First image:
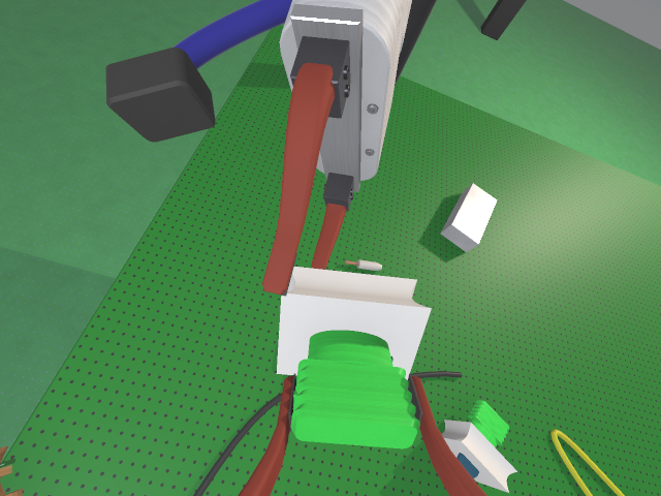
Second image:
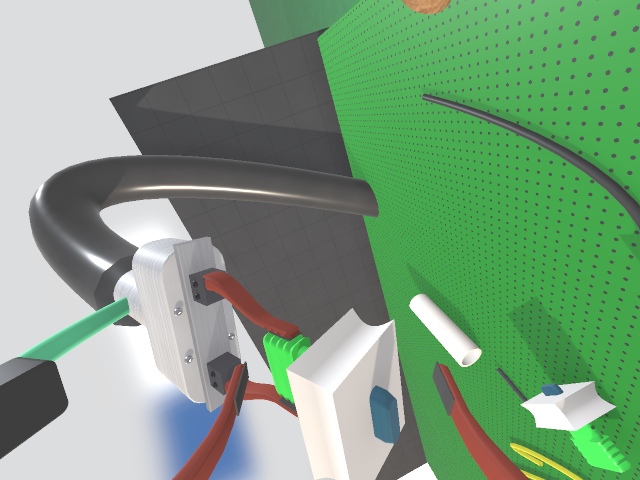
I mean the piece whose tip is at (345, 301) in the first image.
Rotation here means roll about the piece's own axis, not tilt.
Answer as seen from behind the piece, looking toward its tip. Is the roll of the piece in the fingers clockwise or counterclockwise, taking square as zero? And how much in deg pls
7 degrees clockwise

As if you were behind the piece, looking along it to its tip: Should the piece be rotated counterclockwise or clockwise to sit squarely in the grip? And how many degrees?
7 degrees counterclockwise

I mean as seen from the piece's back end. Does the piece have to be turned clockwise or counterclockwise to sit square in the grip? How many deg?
7 degrees counterclockwise
